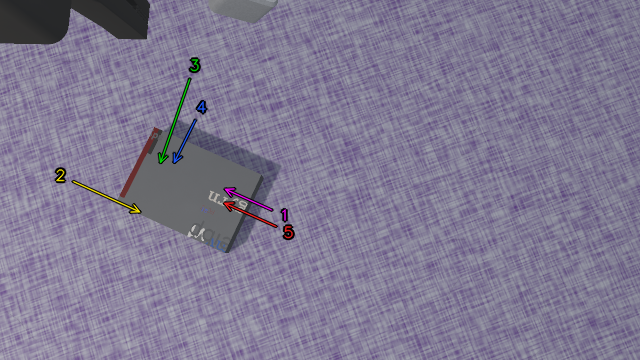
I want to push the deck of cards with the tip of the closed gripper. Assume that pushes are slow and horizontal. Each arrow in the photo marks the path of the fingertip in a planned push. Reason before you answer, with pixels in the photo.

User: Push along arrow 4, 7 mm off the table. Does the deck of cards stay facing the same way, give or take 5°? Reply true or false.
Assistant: Center of mass: [191, 190]
Path: [195, 120] to [174, 162]
Looking along the push, its line passes 21 mm right of the center of mass.
Pushing on the right turns it counterclockwise.
Answer: false
